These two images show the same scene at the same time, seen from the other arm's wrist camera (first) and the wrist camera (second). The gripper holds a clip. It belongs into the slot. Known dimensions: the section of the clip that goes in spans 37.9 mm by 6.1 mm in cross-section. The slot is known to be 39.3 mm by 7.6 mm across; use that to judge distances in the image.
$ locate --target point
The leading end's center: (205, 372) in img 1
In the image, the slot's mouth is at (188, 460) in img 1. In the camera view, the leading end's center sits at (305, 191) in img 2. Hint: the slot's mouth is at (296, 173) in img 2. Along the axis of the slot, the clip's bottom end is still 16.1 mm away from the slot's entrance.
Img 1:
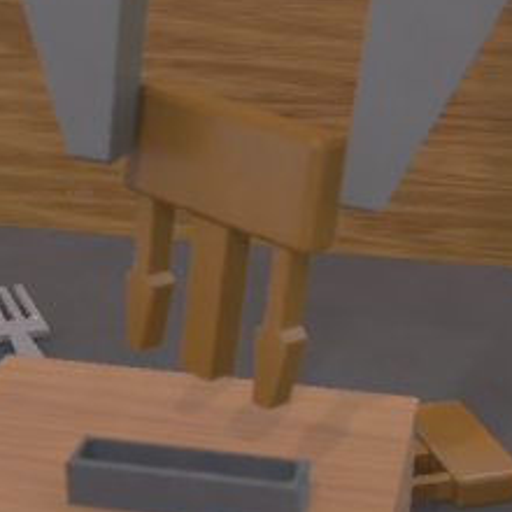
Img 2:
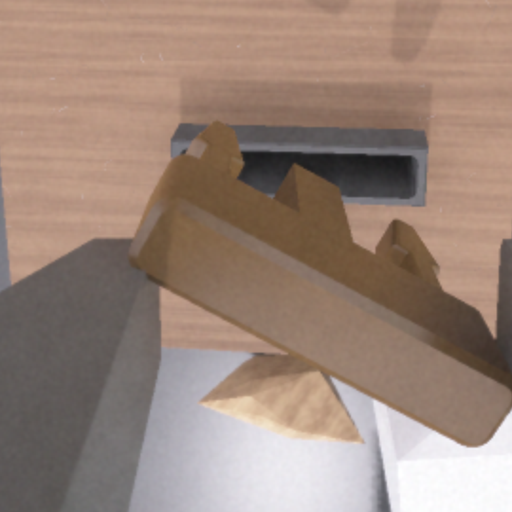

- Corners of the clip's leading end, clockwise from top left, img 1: (124, 344), (148, 337), (291, 402), (267, 410)
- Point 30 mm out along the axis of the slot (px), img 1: (186, 304)
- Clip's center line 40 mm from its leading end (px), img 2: (322, 303)
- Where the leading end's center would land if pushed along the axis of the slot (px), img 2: (311, 155)
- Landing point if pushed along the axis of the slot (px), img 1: (205, 452)
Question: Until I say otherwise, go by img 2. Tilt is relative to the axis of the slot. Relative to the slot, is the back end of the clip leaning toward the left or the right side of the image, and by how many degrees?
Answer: Toward the right side, 5 degrees
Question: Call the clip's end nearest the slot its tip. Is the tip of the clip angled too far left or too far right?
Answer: Too far left
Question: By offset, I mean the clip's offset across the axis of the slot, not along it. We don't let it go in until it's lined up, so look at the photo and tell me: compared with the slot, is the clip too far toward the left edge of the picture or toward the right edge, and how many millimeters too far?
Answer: Toward the right edge, 2 mm
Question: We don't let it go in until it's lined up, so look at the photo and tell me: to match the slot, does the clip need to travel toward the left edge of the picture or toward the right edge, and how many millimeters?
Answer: Toward the left edge, 2 mm
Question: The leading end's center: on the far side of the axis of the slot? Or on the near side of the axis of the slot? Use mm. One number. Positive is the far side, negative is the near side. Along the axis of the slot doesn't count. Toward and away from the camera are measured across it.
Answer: -4
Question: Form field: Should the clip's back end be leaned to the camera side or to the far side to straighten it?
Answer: The back end should be leaned 6° to the far side.
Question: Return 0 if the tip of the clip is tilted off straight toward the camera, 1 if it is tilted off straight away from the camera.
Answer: 1
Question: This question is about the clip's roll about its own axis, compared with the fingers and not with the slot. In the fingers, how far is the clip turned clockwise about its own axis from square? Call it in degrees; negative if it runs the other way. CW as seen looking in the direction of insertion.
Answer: 29
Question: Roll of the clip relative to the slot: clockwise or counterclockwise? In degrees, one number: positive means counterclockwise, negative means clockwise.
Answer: -29
